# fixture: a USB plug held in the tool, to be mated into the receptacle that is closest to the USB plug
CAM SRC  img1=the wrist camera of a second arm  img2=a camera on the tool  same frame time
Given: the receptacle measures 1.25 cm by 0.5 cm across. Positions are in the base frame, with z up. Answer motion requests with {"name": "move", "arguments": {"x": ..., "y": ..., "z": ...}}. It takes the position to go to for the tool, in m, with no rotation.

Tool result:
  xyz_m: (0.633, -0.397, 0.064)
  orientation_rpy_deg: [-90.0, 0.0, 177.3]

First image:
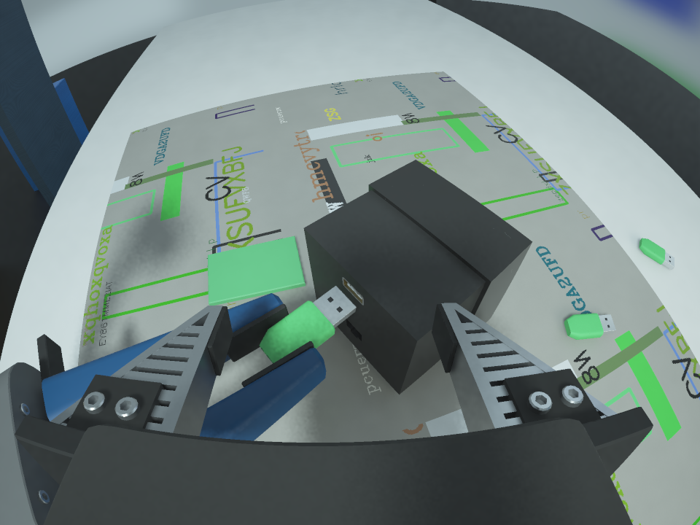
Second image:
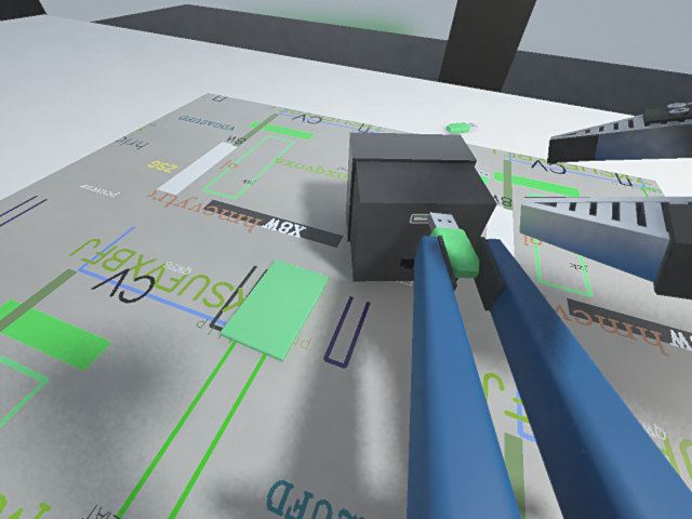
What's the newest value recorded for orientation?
[-90.0, 0.0, 177.3]
